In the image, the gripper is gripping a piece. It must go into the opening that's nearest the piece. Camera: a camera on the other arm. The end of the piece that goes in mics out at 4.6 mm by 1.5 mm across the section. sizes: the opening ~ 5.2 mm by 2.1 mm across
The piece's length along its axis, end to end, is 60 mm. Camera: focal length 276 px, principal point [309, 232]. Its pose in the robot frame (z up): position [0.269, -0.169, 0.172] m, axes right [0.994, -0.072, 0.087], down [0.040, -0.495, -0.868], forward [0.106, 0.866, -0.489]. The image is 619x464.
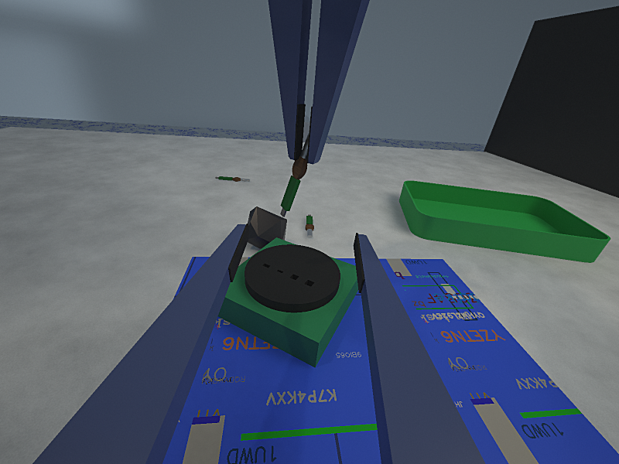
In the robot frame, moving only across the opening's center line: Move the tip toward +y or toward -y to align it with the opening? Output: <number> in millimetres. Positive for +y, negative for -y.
-2.5
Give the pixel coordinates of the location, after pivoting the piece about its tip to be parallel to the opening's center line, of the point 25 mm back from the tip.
[283, 183]
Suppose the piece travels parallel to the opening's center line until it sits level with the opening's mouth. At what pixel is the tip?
[280, 269]
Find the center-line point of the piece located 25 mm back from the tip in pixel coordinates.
[293, 184]
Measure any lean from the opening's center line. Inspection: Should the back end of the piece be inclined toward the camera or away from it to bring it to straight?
The back end should be inclined 4° toward the camera.
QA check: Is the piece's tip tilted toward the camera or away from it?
The tip is tilted 4° toward the camera.
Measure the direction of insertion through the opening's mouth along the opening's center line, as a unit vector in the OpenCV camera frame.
[-0.09, 0.87, 0.49]
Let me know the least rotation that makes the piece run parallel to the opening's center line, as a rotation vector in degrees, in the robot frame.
[4, -16, 0]
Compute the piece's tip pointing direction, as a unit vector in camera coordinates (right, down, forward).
[-0.36, 0.86, 0.38]
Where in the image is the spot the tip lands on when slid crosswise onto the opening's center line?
[282, 217]
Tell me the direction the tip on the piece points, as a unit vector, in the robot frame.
[-0.28, -0.07, -0.96]
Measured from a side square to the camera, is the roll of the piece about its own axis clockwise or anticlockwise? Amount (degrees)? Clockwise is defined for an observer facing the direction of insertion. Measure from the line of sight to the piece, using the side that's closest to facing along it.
Unclear from this view: somewhere between 17° anticlockwise and 84° anticlockwise. I'd look again from closer, or from another side.
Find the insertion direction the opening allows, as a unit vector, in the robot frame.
[0.00, 0.00, -1.00]
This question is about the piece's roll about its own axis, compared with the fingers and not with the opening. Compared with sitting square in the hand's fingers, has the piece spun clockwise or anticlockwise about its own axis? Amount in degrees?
Hard to tell from this view: probably between 81° clockwise and 14° clockwise. A closer look or another angle would help.
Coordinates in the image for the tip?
[282, 215]
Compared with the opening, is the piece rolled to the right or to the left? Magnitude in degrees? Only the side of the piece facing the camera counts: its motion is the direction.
Unclear from this view: somewhere between 73° left and 6° left. A closer look or another angle would help.
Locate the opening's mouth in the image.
[280, 271]
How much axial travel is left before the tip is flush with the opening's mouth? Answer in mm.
49.0 mm
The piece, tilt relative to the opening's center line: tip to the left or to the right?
left
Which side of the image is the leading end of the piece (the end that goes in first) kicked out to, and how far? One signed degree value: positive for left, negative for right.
16°
